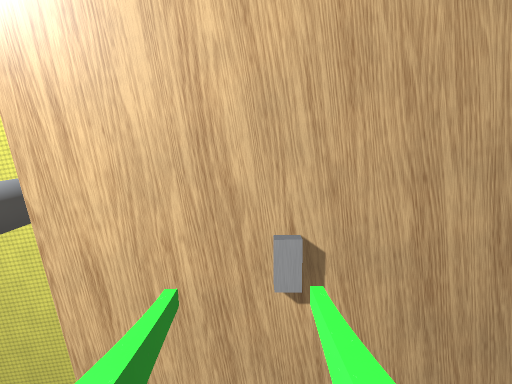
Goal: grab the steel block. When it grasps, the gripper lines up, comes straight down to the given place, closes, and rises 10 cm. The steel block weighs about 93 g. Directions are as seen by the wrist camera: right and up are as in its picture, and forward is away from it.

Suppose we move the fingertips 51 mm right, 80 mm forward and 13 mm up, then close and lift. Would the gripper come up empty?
No.

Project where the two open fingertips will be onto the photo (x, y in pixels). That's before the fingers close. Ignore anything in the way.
[266, 246] and [354, 244]

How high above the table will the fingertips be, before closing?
5 mm

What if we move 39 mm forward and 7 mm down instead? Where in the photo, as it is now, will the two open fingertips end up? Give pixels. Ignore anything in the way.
[193, 287] and [299, 285]

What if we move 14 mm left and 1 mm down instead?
[152, 299] and [283, 296]

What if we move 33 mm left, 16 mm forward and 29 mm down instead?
[129, 335] and [249, 333]

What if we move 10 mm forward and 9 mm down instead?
[183, 305] and [306, 303]

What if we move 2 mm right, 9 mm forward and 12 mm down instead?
[186, 312] and [311, 310]

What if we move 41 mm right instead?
[253, 297] and [385, 294]

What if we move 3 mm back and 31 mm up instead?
[177, 241] and [310, 238]
